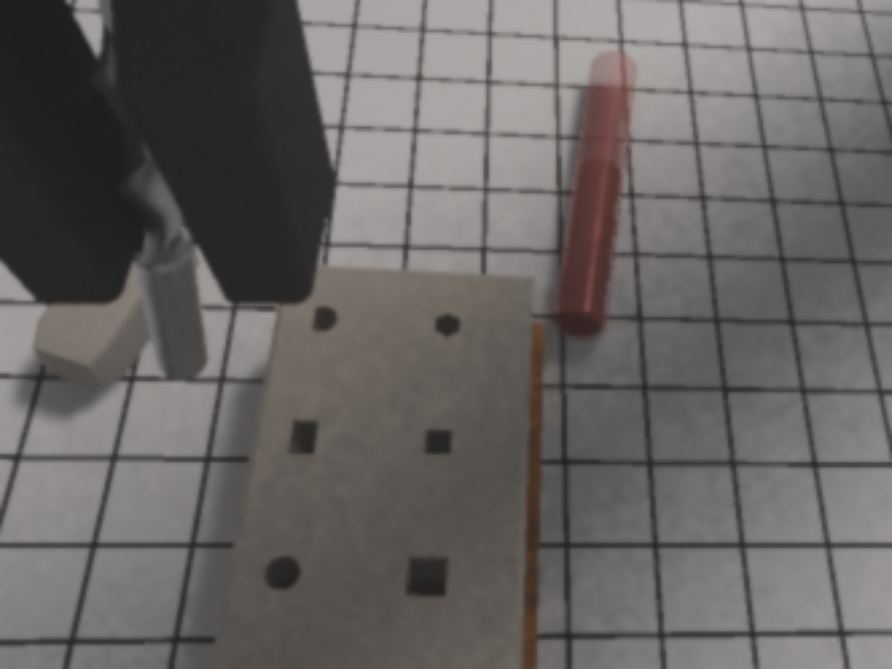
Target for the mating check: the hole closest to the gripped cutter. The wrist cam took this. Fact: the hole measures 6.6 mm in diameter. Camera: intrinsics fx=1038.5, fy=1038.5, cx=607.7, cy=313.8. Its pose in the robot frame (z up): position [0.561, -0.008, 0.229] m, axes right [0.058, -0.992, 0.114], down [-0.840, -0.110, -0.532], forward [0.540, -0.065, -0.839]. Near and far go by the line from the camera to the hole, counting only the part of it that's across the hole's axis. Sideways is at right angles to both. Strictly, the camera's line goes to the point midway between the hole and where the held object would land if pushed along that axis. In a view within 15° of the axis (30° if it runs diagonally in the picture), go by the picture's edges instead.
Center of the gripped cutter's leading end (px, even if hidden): (182, 360)
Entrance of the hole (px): (282, 573)
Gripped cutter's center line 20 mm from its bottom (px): (167, 278)
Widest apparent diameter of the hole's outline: 38 px
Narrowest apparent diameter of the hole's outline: 33 px
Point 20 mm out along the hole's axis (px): (264, 535)
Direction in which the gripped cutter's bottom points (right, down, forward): [-0.27, 0.47, 0.84]
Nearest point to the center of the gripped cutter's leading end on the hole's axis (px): (181, 355)
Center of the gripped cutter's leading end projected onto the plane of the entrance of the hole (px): (283, 577)
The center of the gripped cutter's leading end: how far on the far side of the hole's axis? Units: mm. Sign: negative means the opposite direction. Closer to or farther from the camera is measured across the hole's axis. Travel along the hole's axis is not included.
-1
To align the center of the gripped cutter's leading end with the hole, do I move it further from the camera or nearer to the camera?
Further
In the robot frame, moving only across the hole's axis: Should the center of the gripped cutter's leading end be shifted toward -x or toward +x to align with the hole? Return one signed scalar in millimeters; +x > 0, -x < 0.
+1
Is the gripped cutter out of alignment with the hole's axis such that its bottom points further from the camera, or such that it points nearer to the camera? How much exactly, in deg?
Further, 7.2°
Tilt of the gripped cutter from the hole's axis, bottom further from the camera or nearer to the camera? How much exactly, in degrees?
Further, 7.2°
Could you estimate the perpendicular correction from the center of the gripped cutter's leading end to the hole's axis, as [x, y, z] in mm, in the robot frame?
[0.7, 0.4, 0.0]
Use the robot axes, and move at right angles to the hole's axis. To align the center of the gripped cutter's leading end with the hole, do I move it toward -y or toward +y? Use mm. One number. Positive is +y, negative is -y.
0
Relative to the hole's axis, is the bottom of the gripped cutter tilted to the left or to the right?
Left
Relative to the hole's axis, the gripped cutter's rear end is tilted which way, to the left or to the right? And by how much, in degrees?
Right, 5.9°
